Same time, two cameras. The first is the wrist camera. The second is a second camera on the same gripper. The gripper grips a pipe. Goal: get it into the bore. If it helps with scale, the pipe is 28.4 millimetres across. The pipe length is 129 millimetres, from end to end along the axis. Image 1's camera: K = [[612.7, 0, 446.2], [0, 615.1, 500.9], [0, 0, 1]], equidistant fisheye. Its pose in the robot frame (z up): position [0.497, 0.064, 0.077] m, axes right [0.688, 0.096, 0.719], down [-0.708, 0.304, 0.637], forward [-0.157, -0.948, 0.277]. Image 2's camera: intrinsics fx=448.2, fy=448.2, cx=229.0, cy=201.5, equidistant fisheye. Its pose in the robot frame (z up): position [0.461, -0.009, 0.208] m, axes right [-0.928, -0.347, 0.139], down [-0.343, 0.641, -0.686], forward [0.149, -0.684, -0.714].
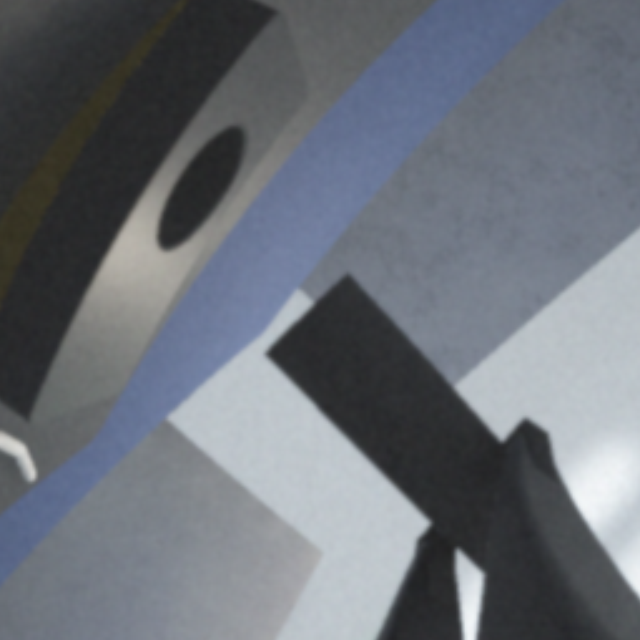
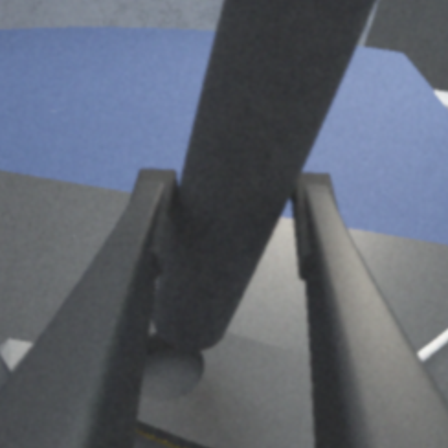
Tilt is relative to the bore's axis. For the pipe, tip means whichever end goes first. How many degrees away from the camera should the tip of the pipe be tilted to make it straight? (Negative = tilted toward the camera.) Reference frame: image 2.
-4°
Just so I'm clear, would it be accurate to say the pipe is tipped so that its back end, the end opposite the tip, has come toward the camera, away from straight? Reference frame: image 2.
Yes
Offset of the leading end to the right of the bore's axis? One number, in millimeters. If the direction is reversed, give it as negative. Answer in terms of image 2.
13.6
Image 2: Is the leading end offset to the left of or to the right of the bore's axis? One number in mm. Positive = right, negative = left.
13.6
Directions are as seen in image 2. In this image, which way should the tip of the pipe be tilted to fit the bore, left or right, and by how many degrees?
Right, 13 degrees
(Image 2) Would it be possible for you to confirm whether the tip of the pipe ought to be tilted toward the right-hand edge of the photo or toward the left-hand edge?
It ought to be tilted toward the right-hand edge.
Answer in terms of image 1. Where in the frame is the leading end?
(305, 312)
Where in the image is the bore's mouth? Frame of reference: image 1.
(203, 188)
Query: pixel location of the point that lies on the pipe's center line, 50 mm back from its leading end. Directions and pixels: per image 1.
(441, 455)
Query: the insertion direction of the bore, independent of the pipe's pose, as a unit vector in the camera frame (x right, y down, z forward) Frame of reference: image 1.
[-0.81, -0.53, -0.25]
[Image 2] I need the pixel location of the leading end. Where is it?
(190, 317)
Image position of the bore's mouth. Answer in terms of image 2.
(164, 364)
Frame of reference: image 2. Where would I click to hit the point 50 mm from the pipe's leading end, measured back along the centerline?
(220, 227)
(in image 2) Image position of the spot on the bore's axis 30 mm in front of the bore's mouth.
(155, 330)
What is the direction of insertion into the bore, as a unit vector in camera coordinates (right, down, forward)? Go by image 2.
[0.00, 0.73, 0.68]
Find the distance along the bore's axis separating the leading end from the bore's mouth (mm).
37.3 mm
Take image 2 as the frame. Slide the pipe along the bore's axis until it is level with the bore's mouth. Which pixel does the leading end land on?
(196, 362)
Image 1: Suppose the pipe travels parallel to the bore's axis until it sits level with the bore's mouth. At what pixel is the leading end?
(183, 235)
